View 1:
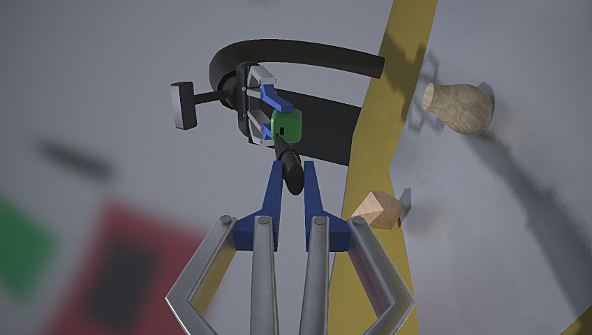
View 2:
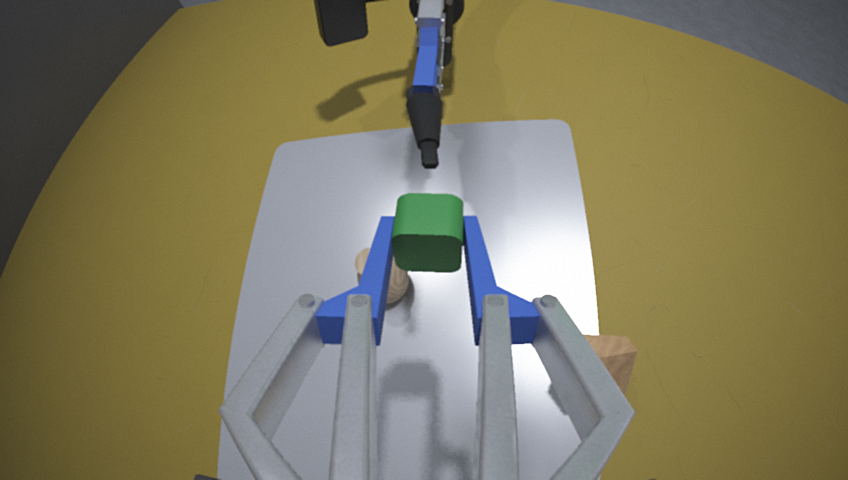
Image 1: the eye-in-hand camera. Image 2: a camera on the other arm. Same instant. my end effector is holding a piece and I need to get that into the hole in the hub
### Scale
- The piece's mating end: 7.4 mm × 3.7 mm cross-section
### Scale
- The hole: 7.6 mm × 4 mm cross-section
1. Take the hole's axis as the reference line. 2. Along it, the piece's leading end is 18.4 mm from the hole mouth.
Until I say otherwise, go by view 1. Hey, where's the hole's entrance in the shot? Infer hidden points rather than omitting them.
(281, 131)
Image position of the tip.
(276, 136)
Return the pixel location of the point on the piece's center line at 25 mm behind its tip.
(280, 146)
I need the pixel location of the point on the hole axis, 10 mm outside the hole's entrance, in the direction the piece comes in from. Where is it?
(281, 135)
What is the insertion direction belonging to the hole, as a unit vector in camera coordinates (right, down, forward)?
[0.01, -0.49, 0.87]
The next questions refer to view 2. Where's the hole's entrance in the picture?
(434, 205)
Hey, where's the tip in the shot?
(430, 166)
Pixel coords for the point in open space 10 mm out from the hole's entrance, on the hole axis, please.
(435, 187)
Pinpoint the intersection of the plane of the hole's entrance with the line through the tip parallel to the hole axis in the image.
(427, 199)
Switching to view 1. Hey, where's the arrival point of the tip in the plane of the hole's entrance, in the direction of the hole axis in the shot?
(277, 128)
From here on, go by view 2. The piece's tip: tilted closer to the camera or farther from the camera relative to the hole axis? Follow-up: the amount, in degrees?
11.6° closer
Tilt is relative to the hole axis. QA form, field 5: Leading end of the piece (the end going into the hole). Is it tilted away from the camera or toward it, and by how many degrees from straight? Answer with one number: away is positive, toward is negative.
-11.6°
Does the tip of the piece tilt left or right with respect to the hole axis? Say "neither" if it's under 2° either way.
Right
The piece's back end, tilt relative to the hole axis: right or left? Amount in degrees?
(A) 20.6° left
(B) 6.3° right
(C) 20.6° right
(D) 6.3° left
D
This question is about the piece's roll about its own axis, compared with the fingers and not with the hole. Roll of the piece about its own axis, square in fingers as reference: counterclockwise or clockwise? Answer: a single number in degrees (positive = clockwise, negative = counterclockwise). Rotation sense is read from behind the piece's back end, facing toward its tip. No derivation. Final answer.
-0.7
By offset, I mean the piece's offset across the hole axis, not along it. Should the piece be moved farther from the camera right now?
Yes
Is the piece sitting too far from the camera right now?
No
